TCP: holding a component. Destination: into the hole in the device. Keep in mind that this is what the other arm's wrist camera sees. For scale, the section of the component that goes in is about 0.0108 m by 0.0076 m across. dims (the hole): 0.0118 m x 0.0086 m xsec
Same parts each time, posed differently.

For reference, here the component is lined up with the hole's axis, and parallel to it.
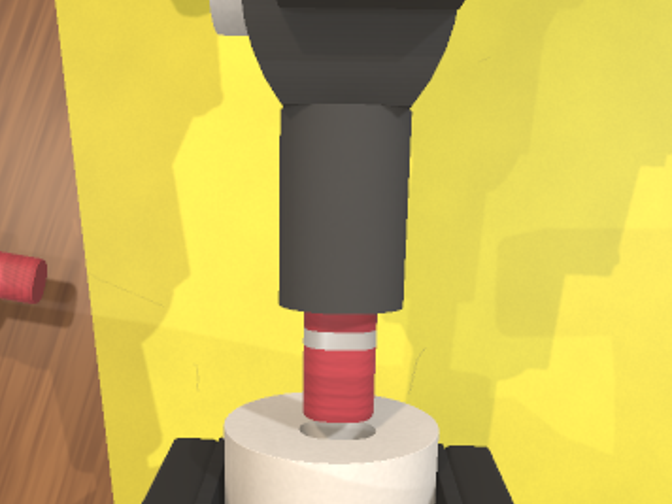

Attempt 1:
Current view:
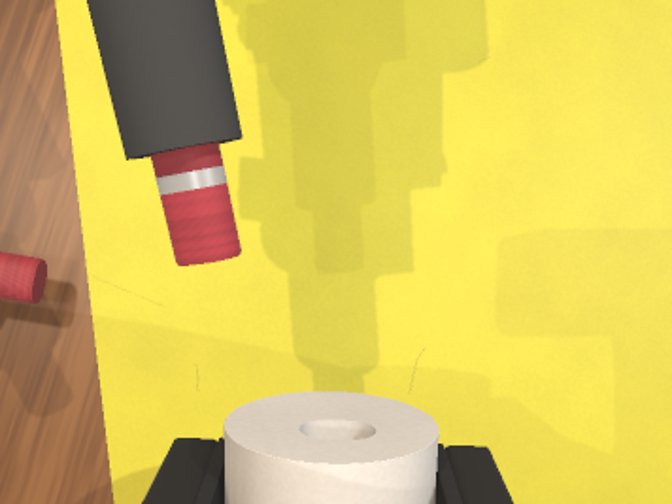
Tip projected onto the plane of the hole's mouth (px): x=211, y=411
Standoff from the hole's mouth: 24.8 mm

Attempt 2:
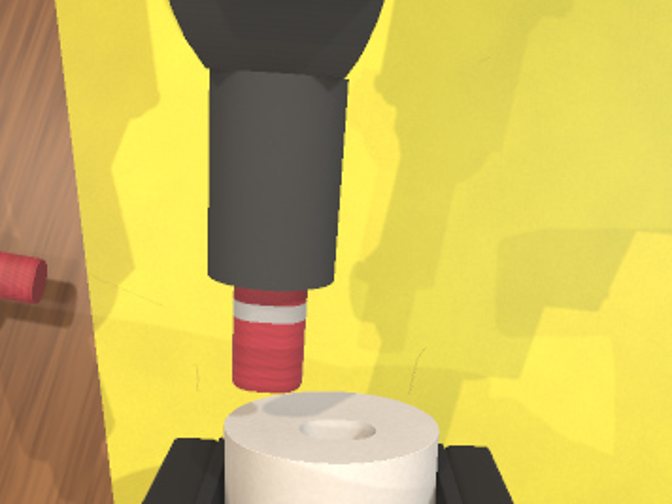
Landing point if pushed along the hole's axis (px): x=266, y=424
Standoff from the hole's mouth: 6.7 mm

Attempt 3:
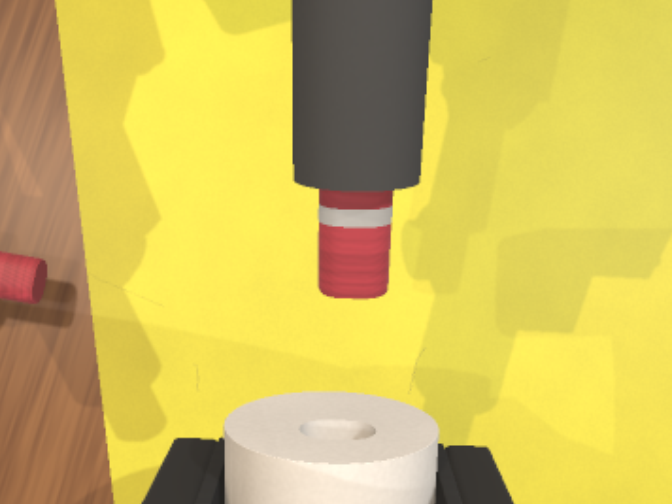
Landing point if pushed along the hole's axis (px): x=349, y=417
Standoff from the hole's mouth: 20.7 mm

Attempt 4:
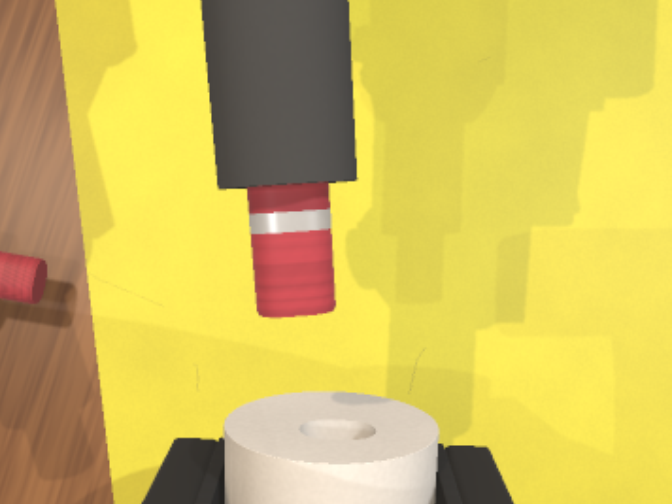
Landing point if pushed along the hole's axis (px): x=295, y=446
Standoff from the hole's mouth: 19.4 mm

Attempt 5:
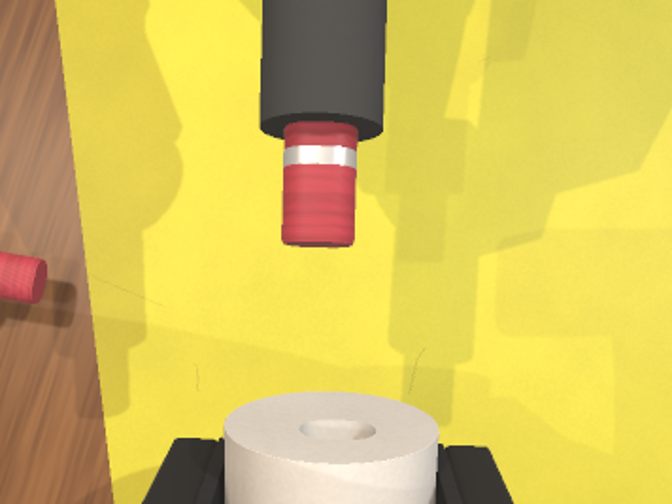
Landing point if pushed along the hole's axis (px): x=314, y=423
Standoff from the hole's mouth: 27.8 mm

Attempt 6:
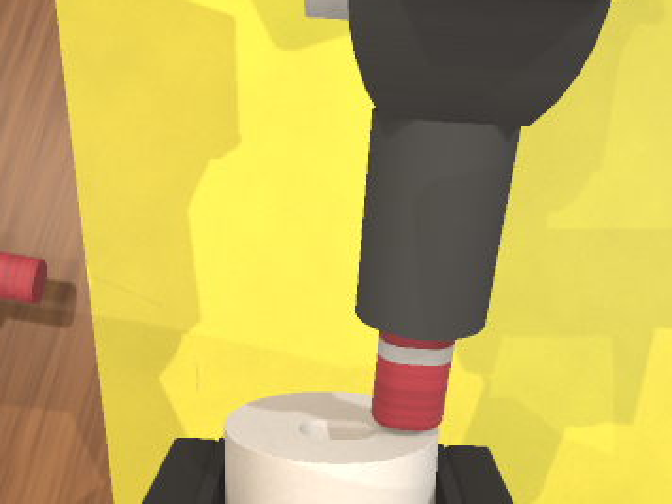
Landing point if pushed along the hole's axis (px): x=405, y=431
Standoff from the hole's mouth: 2.3 mm

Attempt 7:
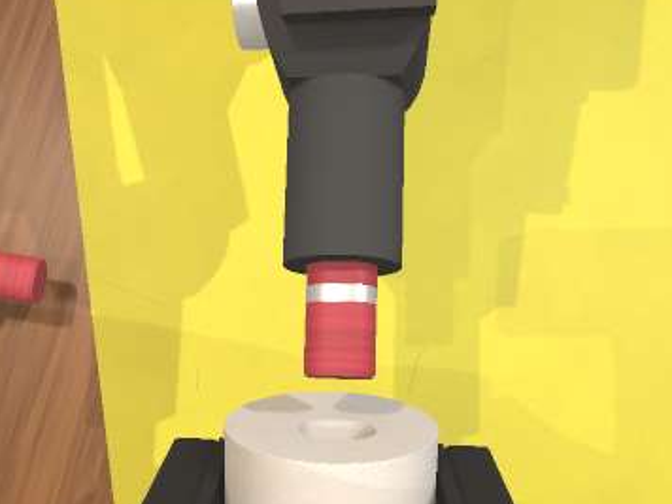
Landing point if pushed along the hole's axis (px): x=337, y=429
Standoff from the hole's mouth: 8.3 mm
